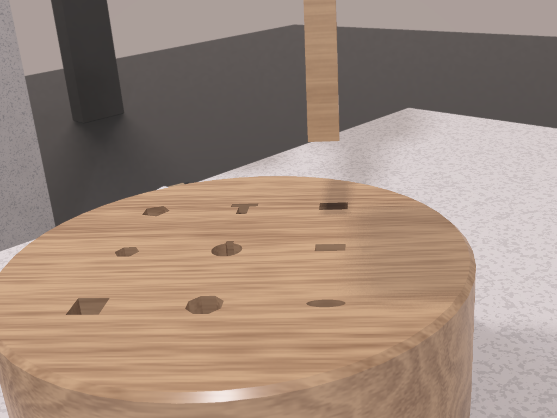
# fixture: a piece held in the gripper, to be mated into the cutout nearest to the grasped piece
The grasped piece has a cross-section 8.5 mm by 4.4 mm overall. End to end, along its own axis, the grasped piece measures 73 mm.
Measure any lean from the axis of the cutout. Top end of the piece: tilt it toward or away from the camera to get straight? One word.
toward
